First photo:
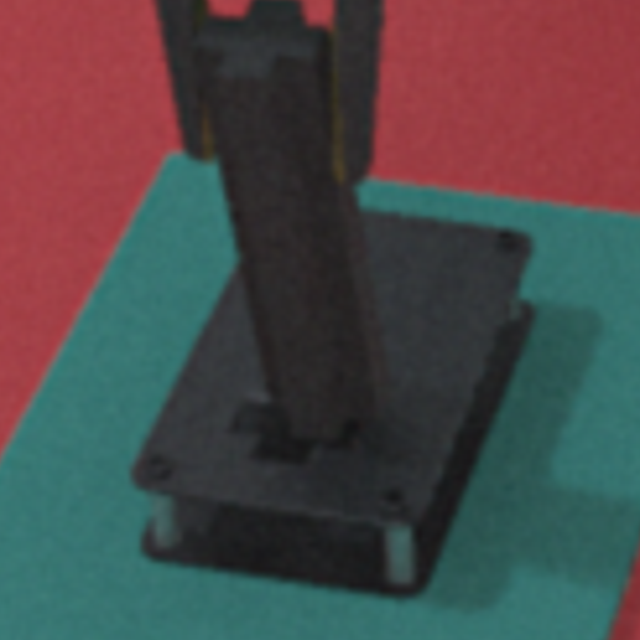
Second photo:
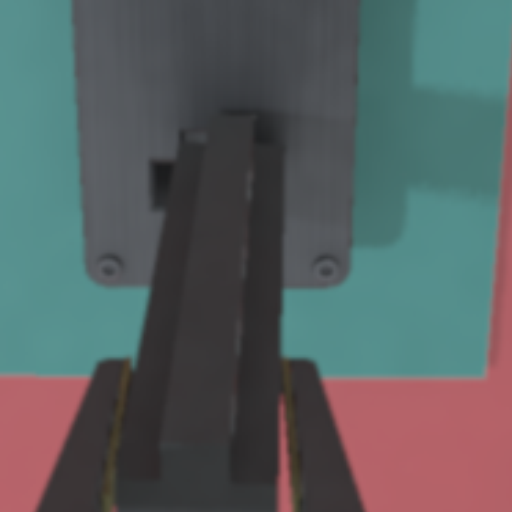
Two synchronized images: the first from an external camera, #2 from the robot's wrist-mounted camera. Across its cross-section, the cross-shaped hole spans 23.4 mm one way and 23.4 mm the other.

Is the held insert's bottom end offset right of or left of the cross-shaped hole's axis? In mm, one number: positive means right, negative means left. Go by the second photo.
4.5
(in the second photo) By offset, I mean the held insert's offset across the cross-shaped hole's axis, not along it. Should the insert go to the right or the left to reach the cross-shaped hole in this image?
The left
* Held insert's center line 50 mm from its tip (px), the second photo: (216, 314)
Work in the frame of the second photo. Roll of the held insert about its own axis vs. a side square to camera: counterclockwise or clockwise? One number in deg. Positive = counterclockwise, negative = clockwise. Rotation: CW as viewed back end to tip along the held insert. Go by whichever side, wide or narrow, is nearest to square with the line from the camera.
5
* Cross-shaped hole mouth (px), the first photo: (298, 421)
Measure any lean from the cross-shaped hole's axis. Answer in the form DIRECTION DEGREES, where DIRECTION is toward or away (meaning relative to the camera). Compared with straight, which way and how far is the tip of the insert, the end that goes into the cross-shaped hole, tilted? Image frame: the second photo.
toward 7
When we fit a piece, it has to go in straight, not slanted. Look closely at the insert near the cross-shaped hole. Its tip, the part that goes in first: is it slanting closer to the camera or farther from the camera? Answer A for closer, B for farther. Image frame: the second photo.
A
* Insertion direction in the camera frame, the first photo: [0.01, 0.70, 0.71]
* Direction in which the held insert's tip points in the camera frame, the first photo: [0.07, 0.62, 0.78]
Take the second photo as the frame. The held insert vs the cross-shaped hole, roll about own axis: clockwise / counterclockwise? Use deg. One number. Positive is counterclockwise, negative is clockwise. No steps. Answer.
0
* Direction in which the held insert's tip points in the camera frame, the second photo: [0.05, -0.43, 0.90]
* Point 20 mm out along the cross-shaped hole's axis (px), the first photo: (290, 340)
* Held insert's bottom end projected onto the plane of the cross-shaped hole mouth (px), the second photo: (232, 158)
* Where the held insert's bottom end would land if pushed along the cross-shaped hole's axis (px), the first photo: (331, 405)
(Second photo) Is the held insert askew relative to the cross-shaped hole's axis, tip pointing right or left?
Right
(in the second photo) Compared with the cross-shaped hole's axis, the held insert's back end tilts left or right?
Left
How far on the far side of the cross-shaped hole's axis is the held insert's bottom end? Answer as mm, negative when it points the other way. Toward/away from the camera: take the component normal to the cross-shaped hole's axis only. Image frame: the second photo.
-6.4
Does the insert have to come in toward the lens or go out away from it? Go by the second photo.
out
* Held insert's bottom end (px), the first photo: (331, 398)
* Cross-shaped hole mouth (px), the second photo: (209, 185)
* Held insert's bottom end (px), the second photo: (232, 162)
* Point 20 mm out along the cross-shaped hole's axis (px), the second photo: (205, 229)
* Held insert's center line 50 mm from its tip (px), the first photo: (293, 208)
